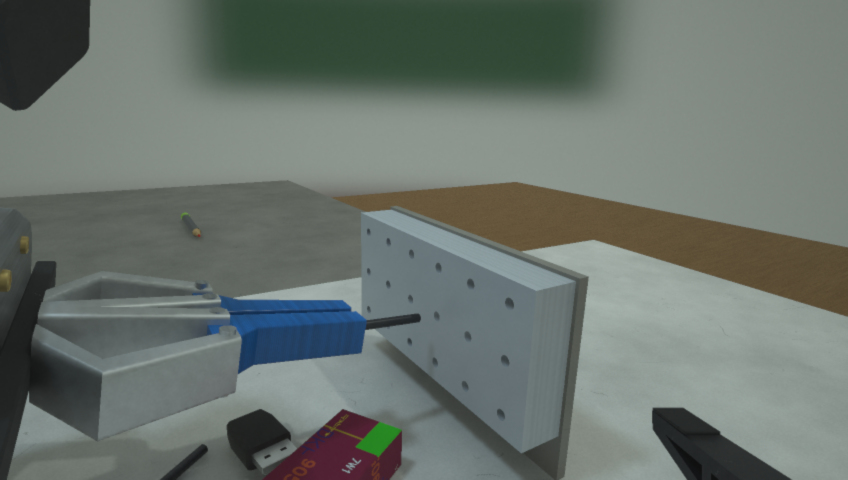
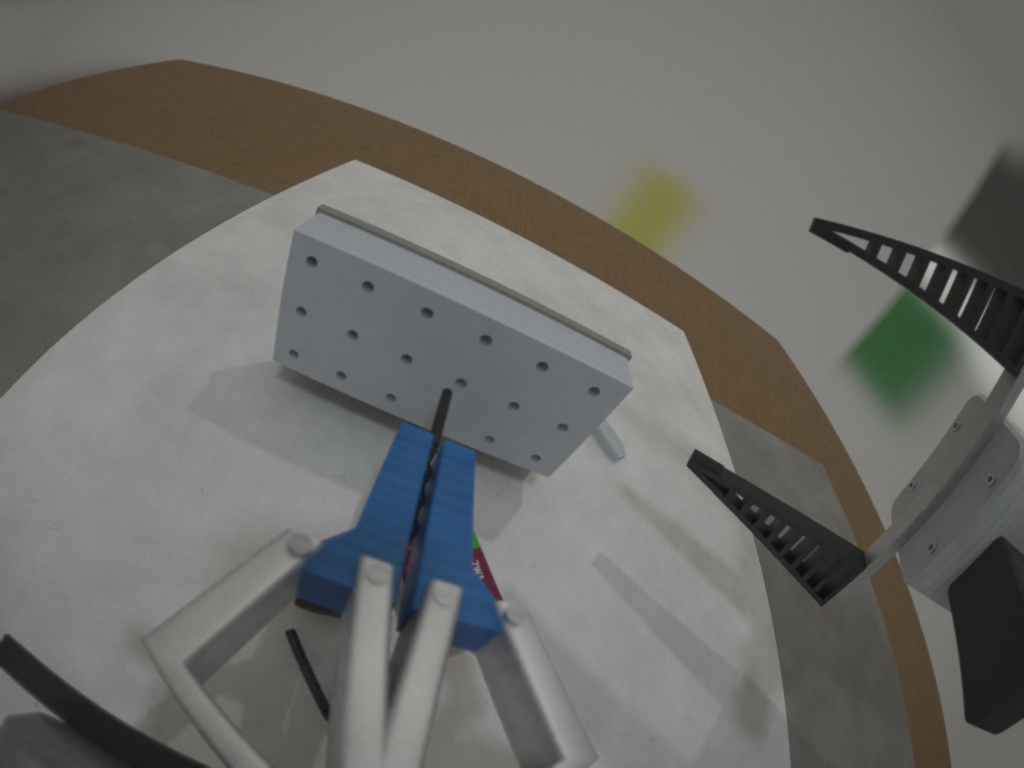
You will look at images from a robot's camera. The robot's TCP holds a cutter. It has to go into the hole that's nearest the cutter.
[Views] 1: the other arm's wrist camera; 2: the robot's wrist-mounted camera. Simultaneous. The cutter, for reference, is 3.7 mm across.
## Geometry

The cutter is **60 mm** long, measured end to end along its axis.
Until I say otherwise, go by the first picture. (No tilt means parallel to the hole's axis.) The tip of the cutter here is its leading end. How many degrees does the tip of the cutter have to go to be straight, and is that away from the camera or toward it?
2°, toward the camera

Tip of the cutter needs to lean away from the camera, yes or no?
No

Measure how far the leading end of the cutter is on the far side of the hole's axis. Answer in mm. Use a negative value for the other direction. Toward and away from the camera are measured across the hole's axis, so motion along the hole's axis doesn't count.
3

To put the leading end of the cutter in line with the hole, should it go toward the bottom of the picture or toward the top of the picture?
down

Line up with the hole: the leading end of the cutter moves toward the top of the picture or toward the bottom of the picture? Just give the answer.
down
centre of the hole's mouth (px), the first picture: (436, 316)
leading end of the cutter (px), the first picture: (419, 317)
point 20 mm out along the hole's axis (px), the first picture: (393, 326)
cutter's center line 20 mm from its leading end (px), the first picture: (374, 323)
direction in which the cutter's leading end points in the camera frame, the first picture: [0.84, -0.03, 0.54]
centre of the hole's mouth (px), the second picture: (461, 383)
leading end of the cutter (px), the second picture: (447, 391)
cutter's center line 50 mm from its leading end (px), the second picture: (416, 509)
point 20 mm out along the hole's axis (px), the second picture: (450, 423)
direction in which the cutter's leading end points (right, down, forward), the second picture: [0.04, -0.58, 0.82]
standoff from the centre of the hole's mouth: 6 mm
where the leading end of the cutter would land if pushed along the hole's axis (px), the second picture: (451, 380)
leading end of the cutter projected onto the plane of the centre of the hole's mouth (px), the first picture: (431, 314)
